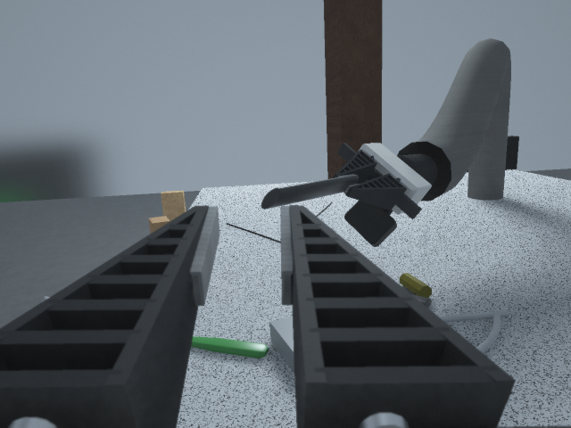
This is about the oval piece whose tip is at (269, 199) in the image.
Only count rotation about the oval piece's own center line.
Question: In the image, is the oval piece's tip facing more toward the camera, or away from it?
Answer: toward

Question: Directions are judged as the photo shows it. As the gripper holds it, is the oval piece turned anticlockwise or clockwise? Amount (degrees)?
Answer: 15° clockwise

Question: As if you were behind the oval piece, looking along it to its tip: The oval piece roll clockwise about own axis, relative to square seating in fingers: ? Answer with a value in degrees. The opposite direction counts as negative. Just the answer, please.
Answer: -15

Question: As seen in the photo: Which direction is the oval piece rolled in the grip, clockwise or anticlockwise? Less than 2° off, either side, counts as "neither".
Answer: clockwise

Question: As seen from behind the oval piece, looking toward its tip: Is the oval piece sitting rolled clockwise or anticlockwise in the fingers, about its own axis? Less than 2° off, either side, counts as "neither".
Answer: anticlockwise
